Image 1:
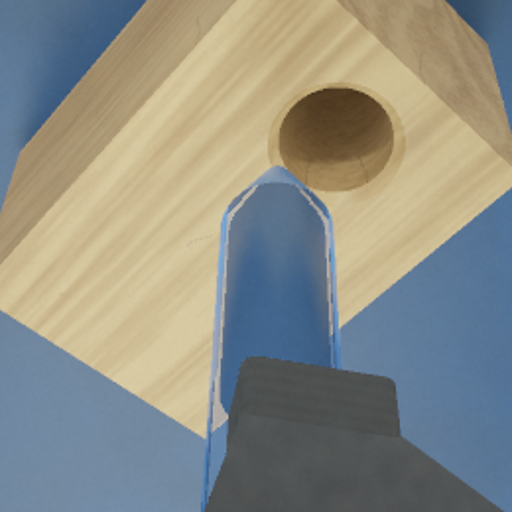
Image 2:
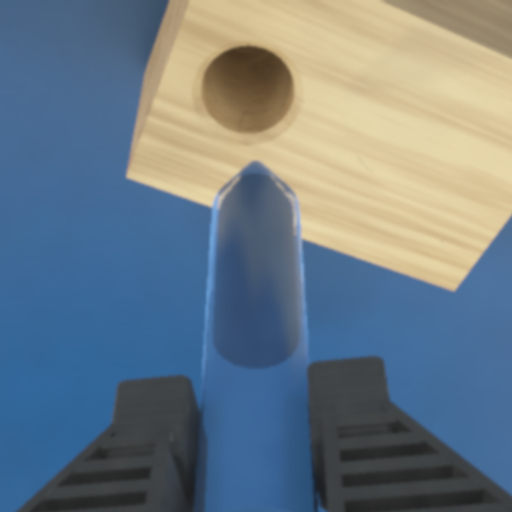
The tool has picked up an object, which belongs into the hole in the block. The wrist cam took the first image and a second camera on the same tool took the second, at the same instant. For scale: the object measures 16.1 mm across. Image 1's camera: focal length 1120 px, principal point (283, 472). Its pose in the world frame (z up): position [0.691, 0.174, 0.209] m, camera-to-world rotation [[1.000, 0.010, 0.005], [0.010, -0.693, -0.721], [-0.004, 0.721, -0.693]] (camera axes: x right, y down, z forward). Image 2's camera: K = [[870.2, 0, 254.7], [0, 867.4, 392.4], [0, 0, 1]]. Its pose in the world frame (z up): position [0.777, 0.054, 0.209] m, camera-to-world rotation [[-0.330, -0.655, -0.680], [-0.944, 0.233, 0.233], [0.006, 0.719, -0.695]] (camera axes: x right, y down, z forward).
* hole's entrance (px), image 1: (336, 147)
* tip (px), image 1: (277, 177)
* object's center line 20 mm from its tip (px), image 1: (276, 254)
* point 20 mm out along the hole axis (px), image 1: (340, 217)
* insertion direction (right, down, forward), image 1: [0.00, -0.72, 0.69]
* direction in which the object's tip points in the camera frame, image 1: [0.00, -0.72, 0.70]
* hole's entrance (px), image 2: (247, 95)
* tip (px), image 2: (255, 169)
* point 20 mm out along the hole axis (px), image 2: (247, 148)
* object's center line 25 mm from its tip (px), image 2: (255, 246)
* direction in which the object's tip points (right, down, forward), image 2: [0.00, -0.72, 0.70]
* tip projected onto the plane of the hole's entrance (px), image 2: (255, 138)
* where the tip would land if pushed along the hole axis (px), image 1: (277, 137)

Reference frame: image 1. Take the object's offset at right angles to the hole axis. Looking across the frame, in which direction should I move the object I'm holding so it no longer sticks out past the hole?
To the right.

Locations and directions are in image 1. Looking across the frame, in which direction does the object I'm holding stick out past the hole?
To the left.

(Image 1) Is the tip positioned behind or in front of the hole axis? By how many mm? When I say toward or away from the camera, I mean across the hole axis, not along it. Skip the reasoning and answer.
2 mm in front

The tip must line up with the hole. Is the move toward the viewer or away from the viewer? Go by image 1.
away

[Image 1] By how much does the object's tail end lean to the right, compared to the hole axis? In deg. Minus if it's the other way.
0

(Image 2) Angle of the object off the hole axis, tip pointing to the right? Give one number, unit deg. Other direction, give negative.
0

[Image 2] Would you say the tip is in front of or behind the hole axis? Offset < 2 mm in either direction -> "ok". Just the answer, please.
behind

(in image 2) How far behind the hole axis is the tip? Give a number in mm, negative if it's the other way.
9
